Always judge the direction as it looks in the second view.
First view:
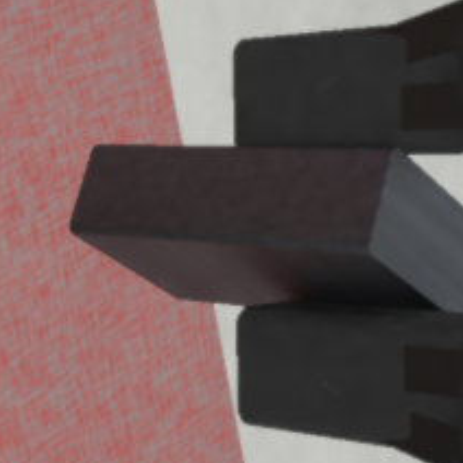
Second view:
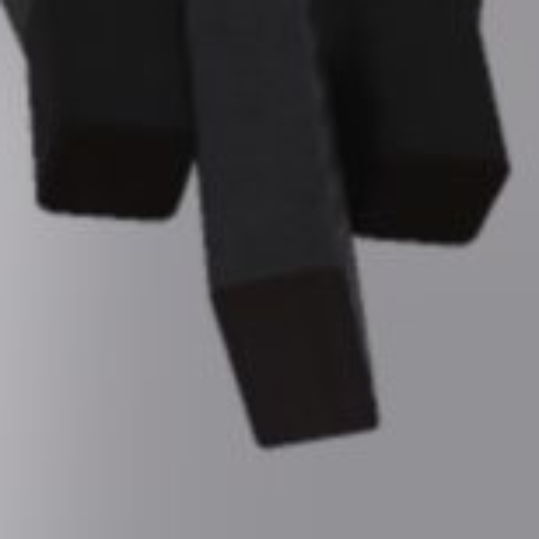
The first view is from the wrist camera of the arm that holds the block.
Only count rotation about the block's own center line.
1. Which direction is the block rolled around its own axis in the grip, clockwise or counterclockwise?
Counterclockwise
